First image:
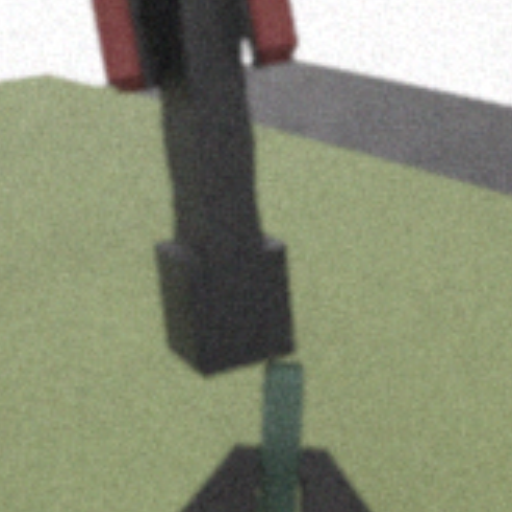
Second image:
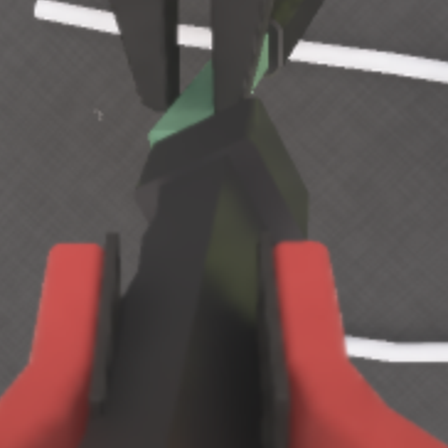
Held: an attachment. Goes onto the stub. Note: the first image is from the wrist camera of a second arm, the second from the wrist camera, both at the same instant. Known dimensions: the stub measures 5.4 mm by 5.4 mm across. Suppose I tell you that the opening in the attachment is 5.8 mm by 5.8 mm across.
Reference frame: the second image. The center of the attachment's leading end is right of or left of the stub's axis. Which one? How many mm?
right, 7 mm
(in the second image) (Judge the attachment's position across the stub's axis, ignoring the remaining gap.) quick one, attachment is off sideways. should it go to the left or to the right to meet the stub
to the left
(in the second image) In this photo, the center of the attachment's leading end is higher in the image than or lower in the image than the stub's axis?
lower
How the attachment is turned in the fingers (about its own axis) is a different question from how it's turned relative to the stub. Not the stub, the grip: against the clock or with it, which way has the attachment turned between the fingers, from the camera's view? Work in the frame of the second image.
against
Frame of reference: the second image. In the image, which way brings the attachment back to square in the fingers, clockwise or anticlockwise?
clockwise
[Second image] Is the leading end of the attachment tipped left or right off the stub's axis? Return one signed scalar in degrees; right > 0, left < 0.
-8
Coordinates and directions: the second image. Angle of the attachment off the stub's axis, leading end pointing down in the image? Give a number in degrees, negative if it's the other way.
0
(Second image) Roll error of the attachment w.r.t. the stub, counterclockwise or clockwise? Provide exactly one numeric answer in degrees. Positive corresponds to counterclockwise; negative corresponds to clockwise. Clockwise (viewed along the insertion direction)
+26
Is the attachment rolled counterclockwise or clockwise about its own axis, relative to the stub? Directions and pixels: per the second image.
counterclockwise
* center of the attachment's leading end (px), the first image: [230, 351]
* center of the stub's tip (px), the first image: [284, 365]
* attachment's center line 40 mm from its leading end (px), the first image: [196, 42]
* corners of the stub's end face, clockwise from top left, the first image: [268, 358], [300, 360], [300, 372], [268, 370]
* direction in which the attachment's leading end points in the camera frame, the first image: [0.10, 0.94, 0.33]
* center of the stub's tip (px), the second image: [170, 157]
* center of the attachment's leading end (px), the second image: [230, 171]
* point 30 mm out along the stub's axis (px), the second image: [91, 262]
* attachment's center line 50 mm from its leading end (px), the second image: [185, 397]
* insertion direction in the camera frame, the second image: [0.22, -0.33, 0.92]
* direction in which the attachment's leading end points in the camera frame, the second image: [0.09, -0.34, 0.94]
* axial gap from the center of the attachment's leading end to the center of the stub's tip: 1 mm
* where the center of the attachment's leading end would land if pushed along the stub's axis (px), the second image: [232, 167]
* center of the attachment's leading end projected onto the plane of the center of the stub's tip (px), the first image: [230, 360]
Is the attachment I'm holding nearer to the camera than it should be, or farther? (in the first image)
It's farther than it should be.
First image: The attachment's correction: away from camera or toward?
Toward the camera.
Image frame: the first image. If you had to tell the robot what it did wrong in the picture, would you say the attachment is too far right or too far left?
I'd say it's too far left.
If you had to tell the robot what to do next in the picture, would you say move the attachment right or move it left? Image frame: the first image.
I'd say move it right.
